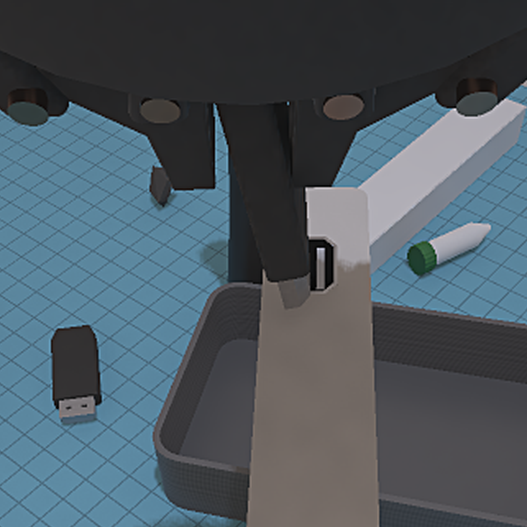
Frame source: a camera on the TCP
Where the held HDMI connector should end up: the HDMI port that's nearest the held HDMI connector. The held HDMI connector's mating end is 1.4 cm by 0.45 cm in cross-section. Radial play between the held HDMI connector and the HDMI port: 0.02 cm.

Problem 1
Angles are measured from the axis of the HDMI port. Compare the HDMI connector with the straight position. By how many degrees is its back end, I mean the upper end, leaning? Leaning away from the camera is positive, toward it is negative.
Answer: -10°

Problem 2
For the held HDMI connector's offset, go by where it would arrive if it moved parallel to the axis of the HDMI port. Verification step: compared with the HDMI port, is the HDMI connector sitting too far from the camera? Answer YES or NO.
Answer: NO

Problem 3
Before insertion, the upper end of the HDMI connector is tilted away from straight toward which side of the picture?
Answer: Left

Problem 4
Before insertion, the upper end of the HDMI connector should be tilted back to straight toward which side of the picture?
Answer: Right

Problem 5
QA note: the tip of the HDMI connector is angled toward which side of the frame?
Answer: Right

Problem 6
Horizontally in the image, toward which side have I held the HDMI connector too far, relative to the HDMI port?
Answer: The left.
